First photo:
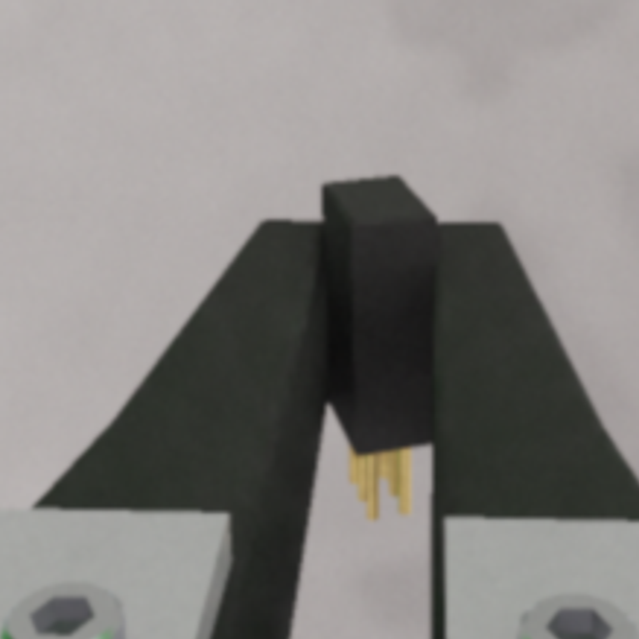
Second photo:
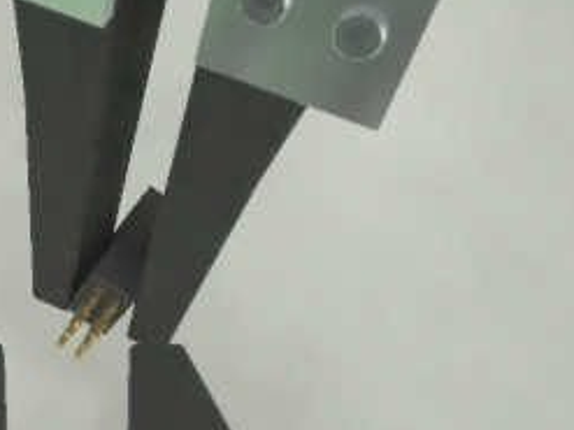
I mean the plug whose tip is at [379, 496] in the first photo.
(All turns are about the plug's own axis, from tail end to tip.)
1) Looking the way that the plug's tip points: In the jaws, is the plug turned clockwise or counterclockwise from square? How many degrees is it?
counterclockwise, 19°
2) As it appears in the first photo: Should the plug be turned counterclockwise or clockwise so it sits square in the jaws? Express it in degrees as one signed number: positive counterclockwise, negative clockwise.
-19
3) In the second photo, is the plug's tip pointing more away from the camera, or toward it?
toward
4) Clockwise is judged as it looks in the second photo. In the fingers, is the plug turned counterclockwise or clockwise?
clockwise
